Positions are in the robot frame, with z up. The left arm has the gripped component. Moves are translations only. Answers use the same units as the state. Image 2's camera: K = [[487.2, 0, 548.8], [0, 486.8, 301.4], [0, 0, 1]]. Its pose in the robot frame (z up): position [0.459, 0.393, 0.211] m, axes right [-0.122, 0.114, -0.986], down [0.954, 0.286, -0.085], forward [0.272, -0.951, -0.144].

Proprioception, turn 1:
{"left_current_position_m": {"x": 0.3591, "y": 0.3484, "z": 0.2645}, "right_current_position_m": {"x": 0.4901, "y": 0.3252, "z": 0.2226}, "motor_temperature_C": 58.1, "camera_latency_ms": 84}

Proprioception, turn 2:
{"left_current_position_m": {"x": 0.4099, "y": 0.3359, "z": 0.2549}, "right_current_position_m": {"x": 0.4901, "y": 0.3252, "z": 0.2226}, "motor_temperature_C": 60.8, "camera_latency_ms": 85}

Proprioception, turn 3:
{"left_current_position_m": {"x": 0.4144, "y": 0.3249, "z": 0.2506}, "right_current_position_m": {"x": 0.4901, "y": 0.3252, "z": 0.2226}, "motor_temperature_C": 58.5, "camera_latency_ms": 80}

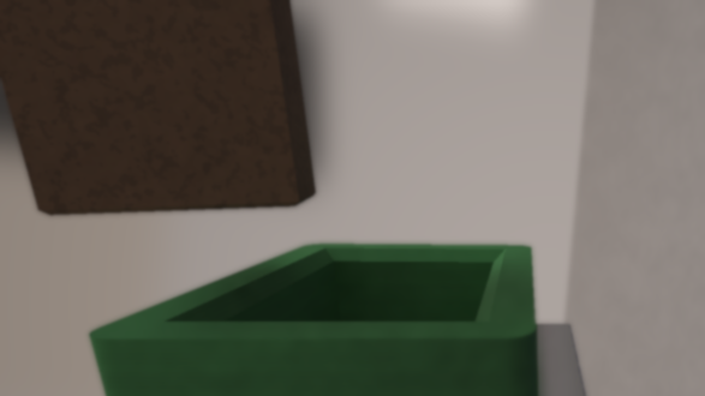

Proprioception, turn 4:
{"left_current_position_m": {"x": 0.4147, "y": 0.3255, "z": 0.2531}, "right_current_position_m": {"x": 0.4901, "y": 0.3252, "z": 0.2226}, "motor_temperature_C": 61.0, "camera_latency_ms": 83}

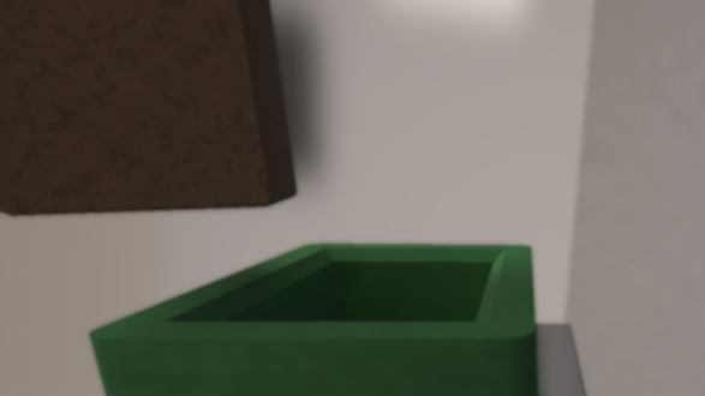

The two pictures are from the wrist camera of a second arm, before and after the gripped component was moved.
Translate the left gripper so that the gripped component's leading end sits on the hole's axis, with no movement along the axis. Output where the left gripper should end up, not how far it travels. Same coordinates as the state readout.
{"x": 0.4124, "y": 0.3213, "z": 0.2321}
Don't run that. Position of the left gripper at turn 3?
{"x": 0.4144, "y": 0.3249, "z": 0.2506}
